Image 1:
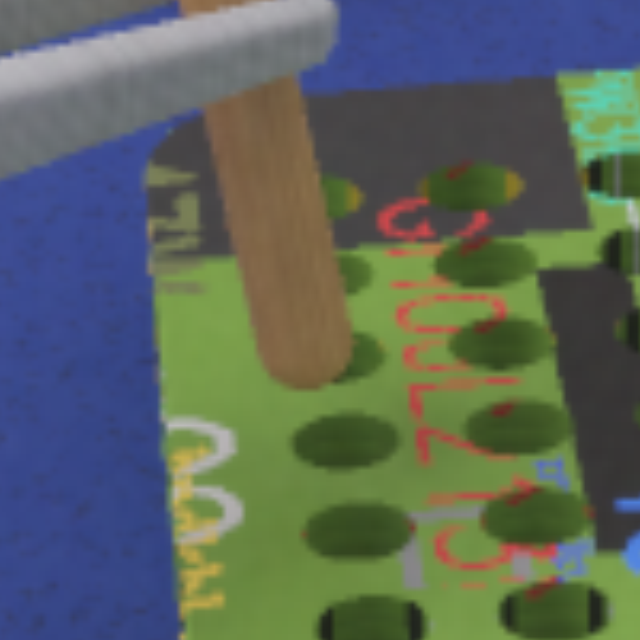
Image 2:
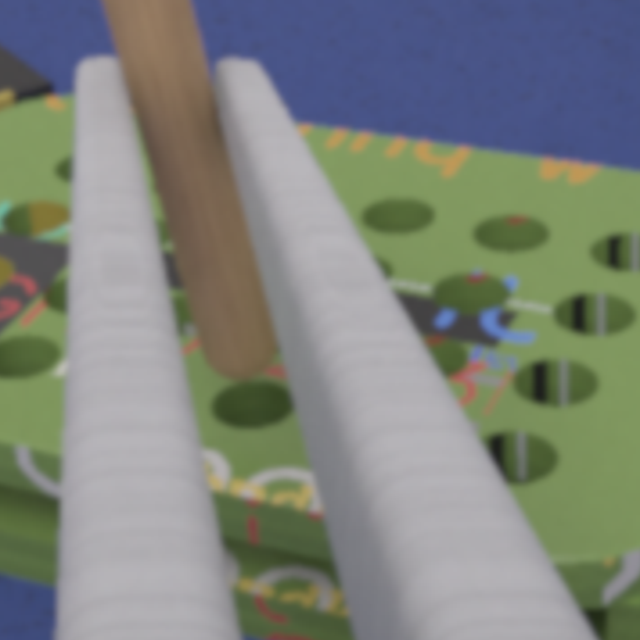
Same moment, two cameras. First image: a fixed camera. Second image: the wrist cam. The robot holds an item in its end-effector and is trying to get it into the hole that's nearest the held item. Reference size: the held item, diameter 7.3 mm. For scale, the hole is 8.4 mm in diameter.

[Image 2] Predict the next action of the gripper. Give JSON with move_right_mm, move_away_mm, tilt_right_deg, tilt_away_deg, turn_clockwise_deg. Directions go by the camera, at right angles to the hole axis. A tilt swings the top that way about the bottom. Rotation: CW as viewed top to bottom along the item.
{"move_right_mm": 0.3, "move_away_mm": 2.2, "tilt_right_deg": 8, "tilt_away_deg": 5, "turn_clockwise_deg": 0}
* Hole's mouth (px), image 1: [345, 441]
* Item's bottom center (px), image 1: [314, 385]
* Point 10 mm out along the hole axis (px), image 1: [339, 322]
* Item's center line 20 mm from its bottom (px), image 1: [260, 140]
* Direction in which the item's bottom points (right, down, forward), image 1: [0.20, 0.95, 0.23]
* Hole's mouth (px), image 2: [253, 404]
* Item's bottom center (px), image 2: [246, 371]
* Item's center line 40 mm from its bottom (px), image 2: [150, 14]
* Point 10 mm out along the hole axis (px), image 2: [245, 317]
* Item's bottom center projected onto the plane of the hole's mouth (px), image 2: [250, 417]
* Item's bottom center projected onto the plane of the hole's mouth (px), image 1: [317, 448]

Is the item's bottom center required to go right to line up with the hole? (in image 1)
Yes

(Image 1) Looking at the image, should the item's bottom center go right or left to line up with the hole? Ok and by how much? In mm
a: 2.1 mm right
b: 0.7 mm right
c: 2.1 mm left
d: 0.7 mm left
a
